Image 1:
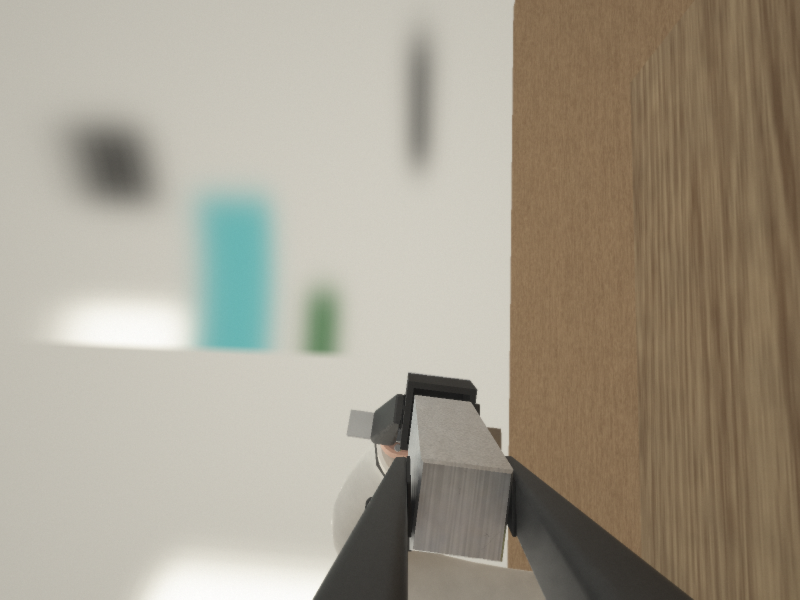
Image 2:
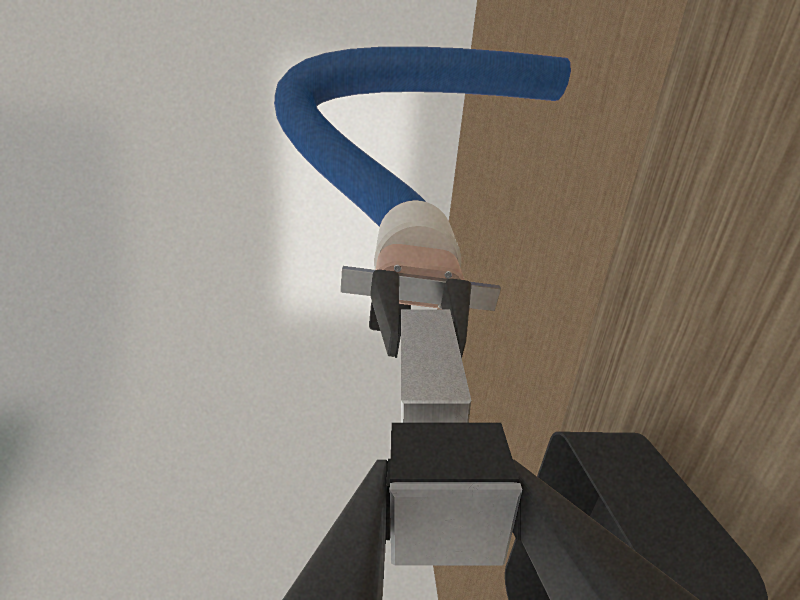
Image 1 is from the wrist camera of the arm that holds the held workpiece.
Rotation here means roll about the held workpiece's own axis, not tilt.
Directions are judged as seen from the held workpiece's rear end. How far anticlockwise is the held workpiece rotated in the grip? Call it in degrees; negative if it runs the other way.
-8
